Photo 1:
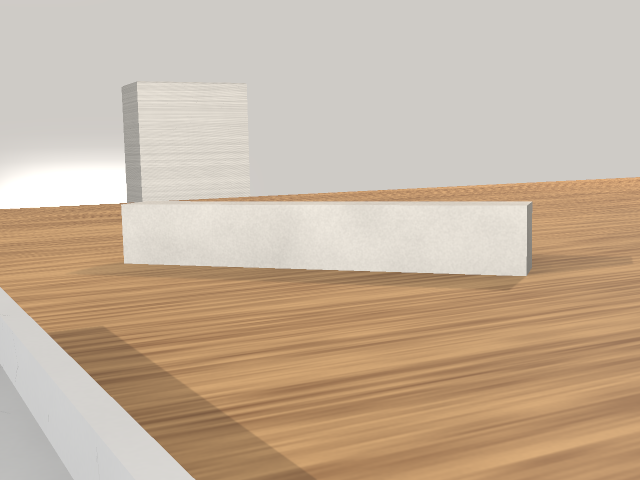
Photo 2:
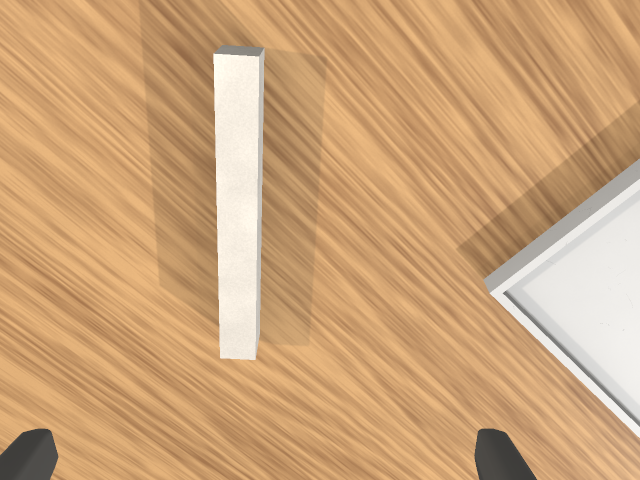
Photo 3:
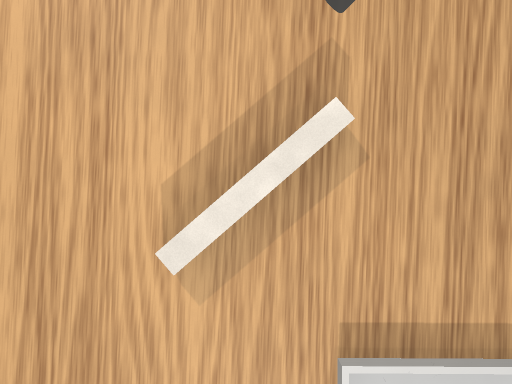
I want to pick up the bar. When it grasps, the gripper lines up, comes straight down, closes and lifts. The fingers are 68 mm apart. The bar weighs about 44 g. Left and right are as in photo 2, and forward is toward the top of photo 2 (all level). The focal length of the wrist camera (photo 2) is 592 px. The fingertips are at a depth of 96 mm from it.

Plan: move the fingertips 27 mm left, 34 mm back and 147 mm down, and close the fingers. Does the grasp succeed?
No.
